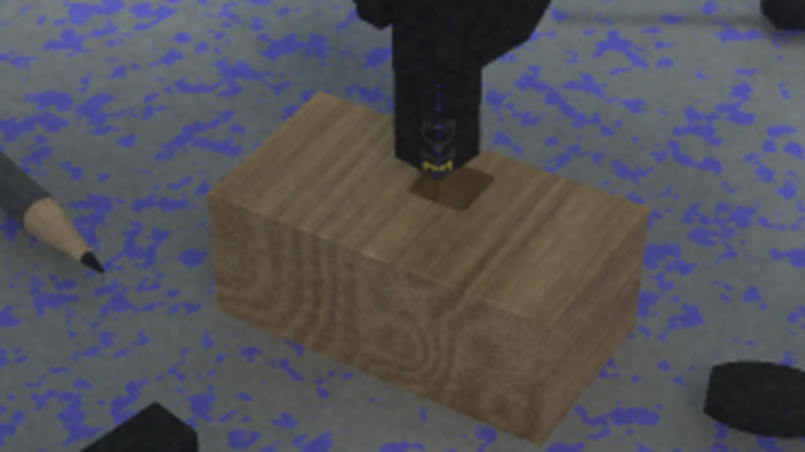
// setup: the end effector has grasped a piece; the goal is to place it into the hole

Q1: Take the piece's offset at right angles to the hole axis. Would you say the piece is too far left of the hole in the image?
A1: Yes
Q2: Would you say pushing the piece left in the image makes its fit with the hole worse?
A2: Yes
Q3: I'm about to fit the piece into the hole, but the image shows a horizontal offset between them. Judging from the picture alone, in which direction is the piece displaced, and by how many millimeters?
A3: Left, 2.2 mm.
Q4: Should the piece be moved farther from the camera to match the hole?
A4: No
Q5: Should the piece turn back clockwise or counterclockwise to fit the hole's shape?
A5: counterclockwise
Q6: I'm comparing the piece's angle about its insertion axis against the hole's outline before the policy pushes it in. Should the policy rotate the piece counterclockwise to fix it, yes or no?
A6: Yes.
